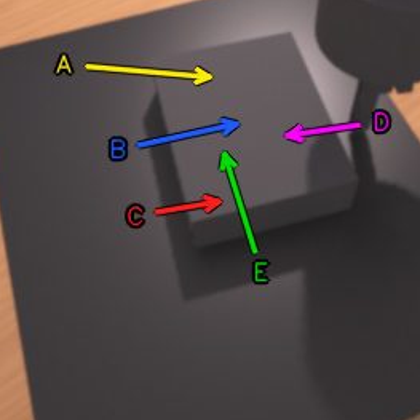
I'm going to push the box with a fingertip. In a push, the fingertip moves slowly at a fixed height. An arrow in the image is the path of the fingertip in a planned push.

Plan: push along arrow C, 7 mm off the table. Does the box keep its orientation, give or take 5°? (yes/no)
no
